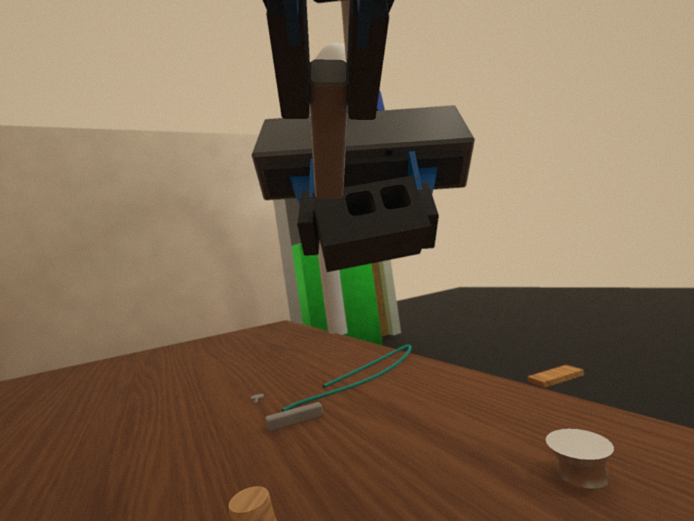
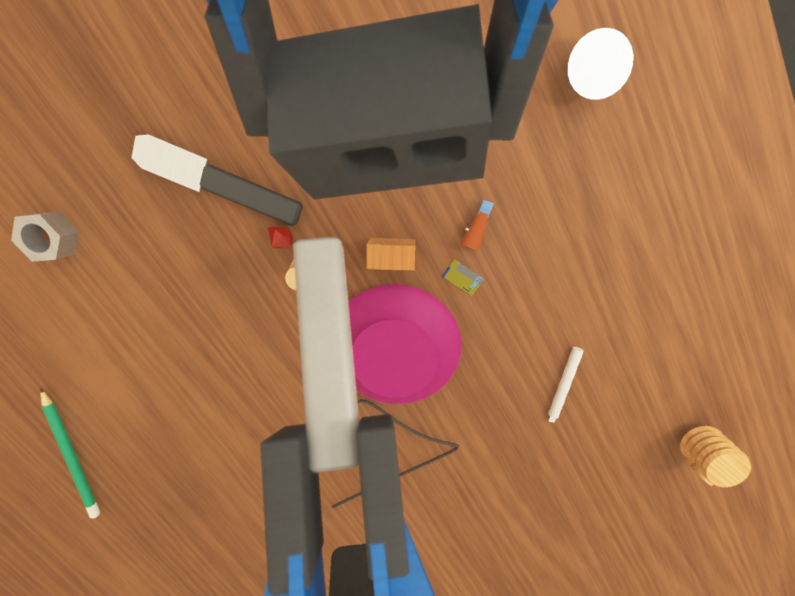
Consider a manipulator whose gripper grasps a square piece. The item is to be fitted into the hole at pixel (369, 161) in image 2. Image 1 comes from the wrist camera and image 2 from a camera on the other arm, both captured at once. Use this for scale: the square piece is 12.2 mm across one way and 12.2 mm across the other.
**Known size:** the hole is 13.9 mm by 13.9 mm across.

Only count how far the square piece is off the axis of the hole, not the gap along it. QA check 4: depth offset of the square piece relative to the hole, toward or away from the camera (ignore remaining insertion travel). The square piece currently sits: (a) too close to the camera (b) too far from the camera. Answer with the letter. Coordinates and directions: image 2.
b

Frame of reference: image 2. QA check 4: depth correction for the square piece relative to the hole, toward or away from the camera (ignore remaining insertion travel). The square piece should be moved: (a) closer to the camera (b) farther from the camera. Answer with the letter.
a

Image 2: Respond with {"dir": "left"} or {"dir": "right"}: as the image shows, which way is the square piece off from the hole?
{"dir": "left"}

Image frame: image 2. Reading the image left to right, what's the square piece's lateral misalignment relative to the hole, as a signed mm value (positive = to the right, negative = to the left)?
-14.4 mm

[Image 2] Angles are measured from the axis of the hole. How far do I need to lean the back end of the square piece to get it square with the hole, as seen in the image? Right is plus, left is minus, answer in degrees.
-2.0°

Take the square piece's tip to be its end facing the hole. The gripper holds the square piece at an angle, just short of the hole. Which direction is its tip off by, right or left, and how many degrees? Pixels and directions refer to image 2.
Left, 2.0 degrees
